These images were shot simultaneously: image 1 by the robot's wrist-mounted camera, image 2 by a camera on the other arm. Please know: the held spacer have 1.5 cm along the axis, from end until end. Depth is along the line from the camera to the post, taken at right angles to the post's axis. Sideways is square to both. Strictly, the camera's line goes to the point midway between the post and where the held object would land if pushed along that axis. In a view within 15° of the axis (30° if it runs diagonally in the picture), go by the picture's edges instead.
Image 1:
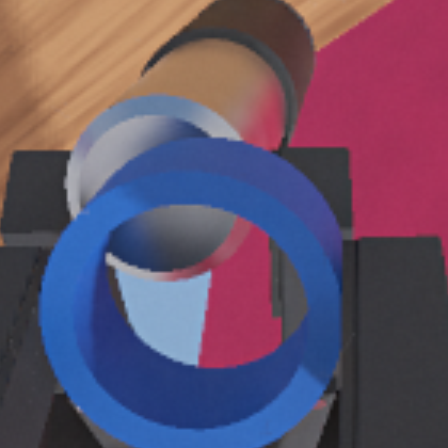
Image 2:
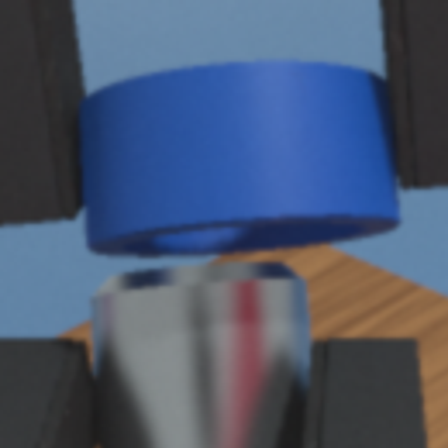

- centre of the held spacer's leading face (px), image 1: (211,268)
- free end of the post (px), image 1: (158,194)
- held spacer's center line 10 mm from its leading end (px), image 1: (197,302)
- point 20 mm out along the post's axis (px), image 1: (119,253)
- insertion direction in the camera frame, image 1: [0.06, -0.17, 0.98]
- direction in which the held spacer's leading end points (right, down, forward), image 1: [0.06, -0.17, 0.98]
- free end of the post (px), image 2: (198,271)
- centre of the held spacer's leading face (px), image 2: (245,239)
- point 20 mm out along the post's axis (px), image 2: (186,91)
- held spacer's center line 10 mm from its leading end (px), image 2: (238,142)
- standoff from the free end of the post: 2.2 mm
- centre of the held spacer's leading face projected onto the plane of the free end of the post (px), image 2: (246,261)
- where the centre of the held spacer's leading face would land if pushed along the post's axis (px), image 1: (213,261)
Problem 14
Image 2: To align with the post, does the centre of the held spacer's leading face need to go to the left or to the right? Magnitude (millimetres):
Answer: 5.1 mm left
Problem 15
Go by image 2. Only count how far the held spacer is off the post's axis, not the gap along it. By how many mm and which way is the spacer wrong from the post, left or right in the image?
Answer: 5.1 mm right
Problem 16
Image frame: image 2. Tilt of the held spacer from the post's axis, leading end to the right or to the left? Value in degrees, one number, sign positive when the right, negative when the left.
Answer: 0
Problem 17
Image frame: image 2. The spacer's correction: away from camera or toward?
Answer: Away from the camera.
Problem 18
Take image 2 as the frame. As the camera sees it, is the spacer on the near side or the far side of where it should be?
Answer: the near side
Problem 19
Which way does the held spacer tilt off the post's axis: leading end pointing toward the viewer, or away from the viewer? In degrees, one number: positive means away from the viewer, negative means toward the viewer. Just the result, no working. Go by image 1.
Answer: 0
